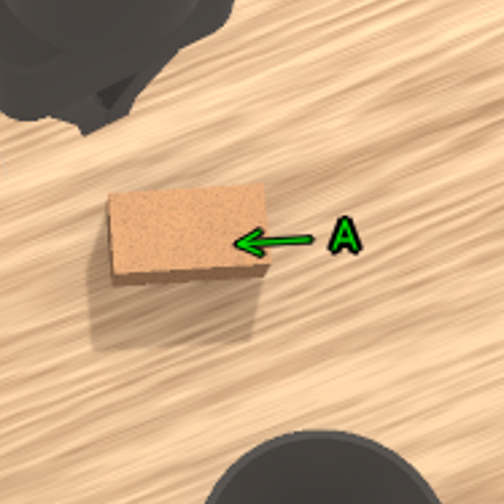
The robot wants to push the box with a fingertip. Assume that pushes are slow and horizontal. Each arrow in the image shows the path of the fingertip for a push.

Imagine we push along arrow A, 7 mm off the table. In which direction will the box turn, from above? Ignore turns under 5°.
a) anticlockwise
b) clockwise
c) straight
c
